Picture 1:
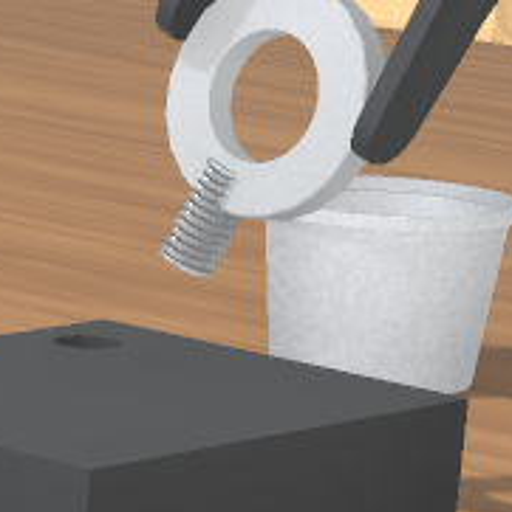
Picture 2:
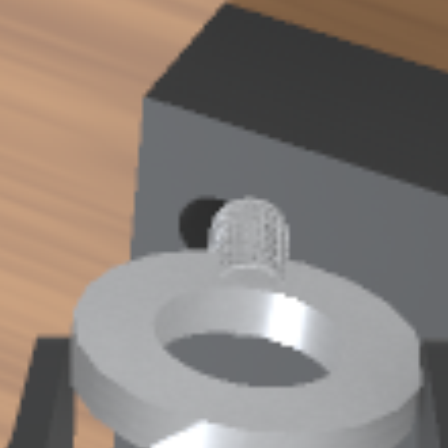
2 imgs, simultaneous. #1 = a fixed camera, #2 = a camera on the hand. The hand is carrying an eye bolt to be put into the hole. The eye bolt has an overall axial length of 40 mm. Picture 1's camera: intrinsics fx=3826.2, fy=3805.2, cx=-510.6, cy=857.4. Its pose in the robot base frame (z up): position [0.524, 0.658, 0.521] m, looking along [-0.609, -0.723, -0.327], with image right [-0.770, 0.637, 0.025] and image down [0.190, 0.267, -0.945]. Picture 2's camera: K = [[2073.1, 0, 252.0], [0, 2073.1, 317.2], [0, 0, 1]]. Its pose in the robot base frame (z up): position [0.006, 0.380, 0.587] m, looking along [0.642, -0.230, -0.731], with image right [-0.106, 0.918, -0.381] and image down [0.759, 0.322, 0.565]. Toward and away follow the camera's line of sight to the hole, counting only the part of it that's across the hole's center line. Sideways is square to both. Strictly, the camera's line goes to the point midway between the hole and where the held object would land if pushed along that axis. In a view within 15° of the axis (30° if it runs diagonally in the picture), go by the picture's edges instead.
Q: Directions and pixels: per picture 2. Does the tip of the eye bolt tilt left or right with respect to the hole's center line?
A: Left

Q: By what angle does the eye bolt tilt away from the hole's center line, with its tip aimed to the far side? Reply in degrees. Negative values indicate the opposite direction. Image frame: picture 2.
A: 18

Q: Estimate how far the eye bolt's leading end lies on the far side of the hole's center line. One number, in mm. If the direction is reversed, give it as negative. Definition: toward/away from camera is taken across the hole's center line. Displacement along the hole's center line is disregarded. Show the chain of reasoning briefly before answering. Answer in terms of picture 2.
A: Picture 2: tip at (249, 232), hole at (217, 233)
Picture 1: tip at (184, 264), hole at (87, 342)
Let g be the gap along the axis, d the offset away from picture 2's camera, and s the offset to the right in picture 2
s ≈ 2.6 mm
In picture 2 it looks -2.0 mm out along the axis: 0.66 g + 0.75 d - 0.01 s = -2.0
In picture 1 it looks 10.9 mm out along the axis: 0.98 g - 0.08 d - 0.17 s = 10.9
Solving: g = 10.6 mm, d = -12.0 mm
Answer: -12.0
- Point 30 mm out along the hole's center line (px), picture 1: (105, 115)
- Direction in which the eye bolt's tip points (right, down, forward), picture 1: [-0.39, 0.81, 0.44]
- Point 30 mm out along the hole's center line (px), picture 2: (94, 401)
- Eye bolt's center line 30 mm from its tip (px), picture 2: (245, 390)
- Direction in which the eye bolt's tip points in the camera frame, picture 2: [0.01, -0.49, 0.87]
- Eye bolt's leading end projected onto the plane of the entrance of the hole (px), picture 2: (288, 177)
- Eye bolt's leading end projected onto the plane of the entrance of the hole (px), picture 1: (178, 342)

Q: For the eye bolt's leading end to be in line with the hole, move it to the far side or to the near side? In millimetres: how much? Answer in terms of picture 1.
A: Near side, 3.2 mm

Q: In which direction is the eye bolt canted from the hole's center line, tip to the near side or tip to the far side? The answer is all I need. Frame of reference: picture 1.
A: Far side

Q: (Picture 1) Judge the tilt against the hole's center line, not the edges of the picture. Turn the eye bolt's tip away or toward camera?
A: toward

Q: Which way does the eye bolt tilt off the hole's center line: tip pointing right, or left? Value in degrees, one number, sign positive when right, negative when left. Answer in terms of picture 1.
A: -23

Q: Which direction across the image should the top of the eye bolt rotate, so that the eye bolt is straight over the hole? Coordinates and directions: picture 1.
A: Left
